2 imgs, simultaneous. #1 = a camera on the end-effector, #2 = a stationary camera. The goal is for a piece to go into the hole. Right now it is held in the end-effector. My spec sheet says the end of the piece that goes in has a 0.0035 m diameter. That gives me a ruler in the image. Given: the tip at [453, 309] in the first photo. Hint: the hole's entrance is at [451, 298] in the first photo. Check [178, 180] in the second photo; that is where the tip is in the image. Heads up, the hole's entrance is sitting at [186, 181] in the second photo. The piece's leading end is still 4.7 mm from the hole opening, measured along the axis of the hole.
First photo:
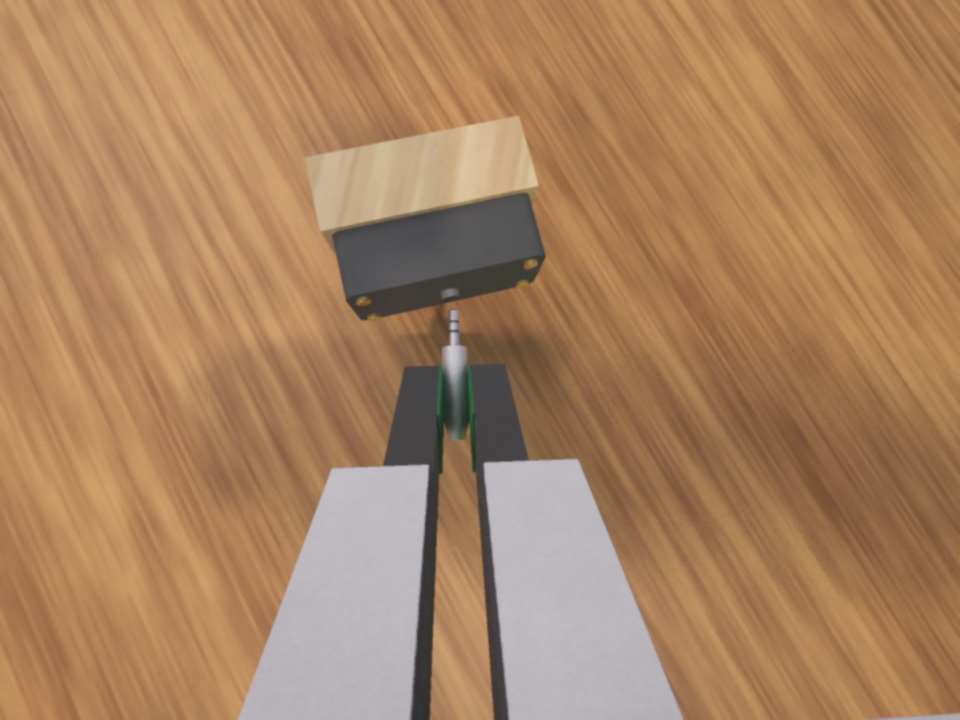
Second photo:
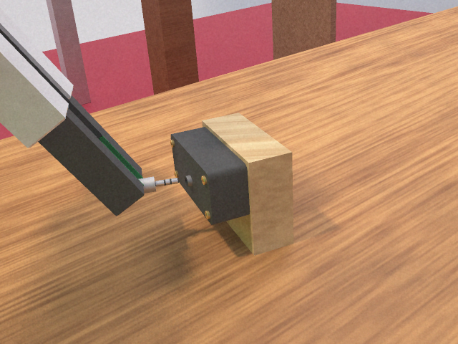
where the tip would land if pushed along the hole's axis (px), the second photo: [185, 178]
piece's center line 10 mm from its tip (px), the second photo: [161, 183]

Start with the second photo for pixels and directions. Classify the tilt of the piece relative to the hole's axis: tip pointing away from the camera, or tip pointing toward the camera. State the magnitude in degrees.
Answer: toward, 11°

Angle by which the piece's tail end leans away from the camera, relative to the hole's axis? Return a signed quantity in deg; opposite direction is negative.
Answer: 11
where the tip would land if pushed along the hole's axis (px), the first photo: [450, 297]

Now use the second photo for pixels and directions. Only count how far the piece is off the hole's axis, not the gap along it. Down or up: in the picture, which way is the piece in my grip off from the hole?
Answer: up

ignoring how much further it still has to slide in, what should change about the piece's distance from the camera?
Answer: make it farther

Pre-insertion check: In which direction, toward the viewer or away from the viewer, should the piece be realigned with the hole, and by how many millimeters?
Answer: Away from the viewer, 1 mm

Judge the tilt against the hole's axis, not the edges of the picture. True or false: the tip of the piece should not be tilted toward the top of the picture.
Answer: False

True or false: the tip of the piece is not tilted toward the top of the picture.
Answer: True
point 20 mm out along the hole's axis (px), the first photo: [463, 351]
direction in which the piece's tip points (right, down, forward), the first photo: [-0.04, -0.99, 0.15]
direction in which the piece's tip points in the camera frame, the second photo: [0.98, -0.15, 0.13]
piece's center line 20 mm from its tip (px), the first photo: [455, 364]

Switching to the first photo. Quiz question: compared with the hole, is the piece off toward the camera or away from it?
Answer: Toward it
